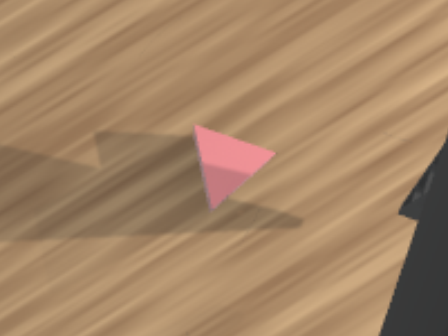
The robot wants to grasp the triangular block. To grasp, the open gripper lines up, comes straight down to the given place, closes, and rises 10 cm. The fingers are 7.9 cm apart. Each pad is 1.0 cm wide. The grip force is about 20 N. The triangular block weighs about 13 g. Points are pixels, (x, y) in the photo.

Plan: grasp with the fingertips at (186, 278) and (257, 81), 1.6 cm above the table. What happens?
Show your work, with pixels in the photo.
Way in: clear.
The fingers overlap it by 1.8 cm from their tips.
Width at the pads: 2.6 cm
Once gripped, the pads press on it head-on.
Weight: about 13 g
Center of mass: (225, 166), 0.5 cm horizontally from the middle of where it's gripped
The pads can hold that.
Answer: It's held firmly, and lifts cleanly.
